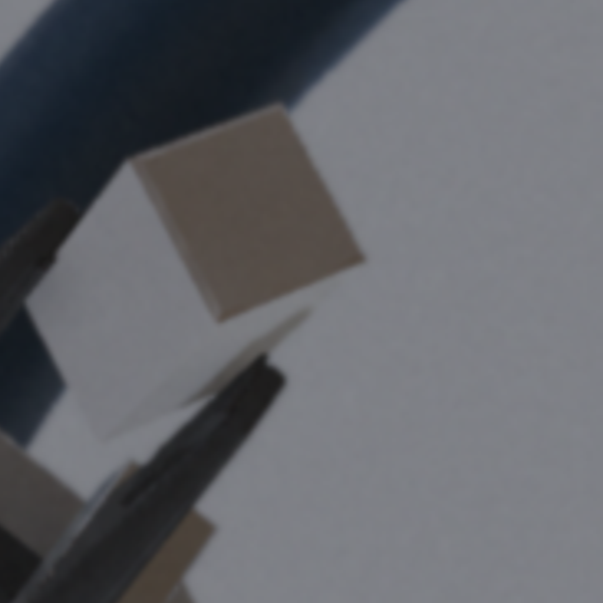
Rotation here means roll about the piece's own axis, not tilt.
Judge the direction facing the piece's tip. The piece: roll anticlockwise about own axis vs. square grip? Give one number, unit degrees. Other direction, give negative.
-27

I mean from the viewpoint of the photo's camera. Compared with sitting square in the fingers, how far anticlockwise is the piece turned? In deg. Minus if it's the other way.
-27

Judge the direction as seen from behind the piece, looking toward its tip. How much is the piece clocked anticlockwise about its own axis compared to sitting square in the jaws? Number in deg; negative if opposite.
27
